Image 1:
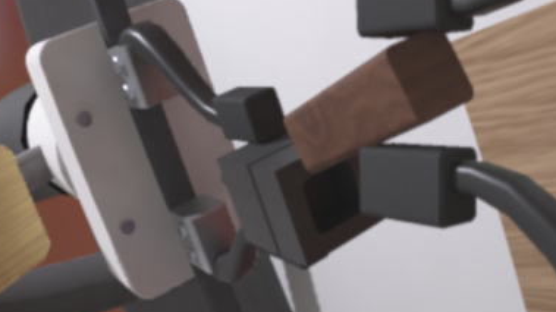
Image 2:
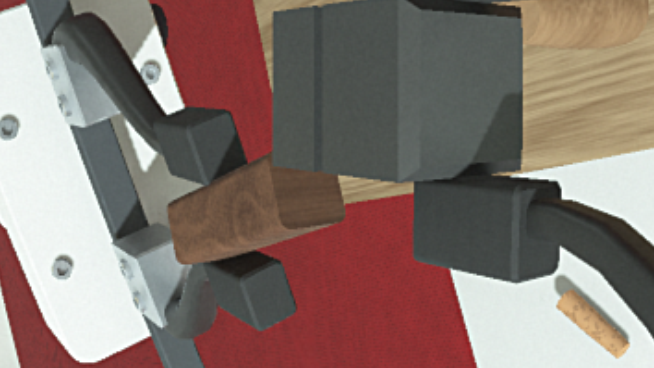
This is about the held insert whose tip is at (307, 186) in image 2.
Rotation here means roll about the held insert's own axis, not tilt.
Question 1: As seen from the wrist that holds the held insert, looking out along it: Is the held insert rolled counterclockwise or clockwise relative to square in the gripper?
counterclockwise

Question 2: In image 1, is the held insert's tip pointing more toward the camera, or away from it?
away

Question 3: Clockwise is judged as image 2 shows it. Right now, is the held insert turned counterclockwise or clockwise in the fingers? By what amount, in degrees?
19.5° clockwise

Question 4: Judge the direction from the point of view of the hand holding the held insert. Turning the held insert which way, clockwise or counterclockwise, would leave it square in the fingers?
clockwise

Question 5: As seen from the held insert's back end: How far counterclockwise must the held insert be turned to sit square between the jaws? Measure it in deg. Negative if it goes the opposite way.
-19.5

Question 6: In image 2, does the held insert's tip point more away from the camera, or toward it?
toward
